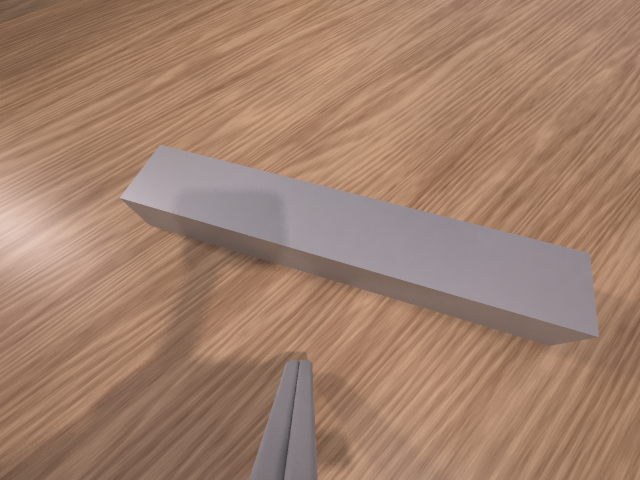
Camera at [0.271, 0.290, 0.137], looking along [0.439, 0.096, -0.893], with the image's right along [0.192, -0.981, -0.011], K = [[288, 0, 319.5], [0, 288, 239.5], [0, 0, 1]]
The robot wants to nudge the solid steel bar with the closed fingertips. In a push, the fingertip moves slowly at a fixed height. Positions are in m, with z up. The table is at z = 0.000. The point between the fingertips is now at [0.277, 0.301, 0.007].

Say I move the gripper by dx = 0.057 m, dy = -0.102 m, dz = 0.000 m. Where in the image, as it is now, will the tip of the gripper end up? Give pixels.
[538, 279]

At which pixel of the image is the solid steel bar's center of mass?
[339, 237]

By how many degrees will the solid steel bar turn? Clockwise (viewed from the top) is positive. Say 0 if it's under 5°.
-11
